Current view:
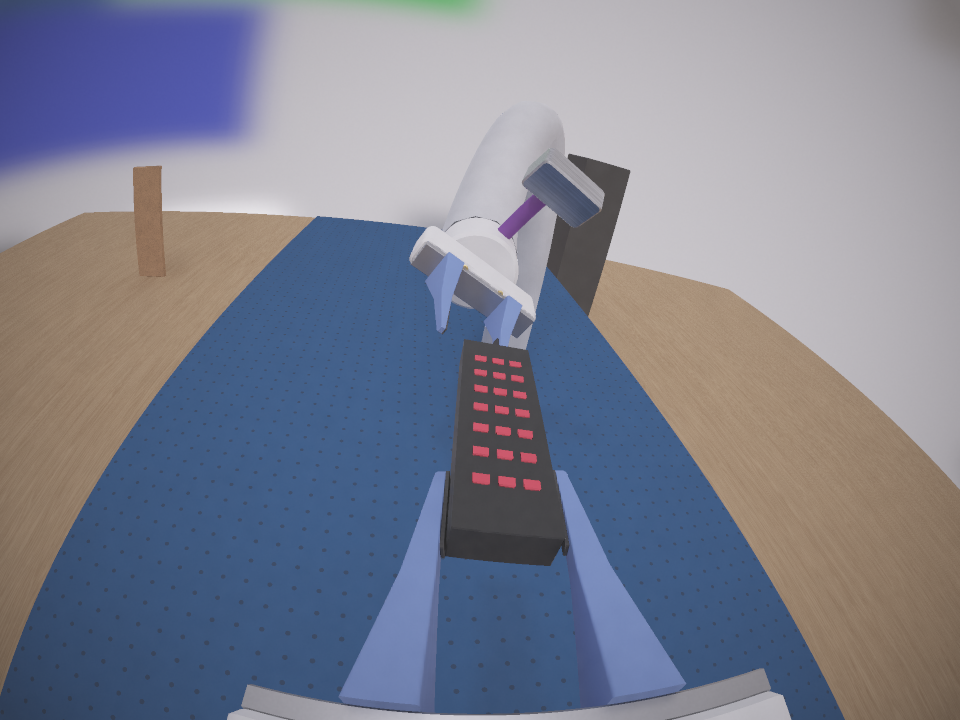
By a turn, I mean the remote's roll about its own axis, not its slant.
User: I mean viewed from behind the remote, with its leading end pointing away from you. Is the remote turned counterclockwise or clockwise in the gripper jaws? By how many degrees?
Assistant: clockwise, 11°

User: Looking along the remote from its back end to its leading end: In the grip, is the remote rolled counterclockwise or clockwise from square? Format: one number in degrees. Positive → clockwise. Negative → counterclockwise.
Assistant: 11

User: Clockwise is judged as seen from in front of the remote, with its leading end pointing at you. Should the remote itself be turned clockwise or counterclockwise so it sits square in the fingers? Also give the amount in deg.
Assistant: clockwise, 11°
